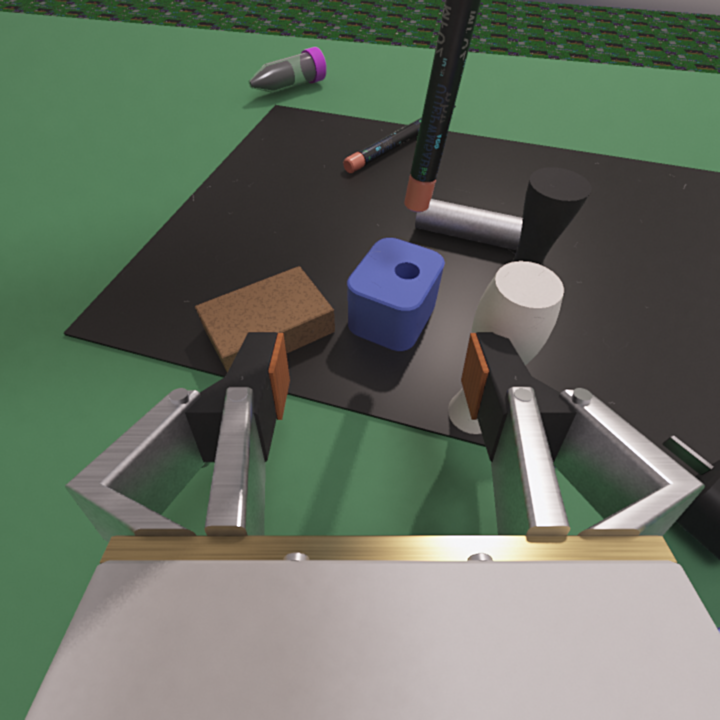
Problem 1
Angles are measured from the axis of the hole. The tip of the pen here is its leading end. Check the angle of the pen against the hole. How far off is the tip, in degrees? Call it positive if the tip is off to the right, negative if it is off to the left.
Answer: -5°
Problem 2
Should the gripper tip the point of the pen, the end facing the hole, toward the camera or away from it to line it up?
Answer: Away from it
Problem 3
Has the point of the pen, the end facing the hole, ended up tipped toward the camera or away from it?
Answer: Toward the camera
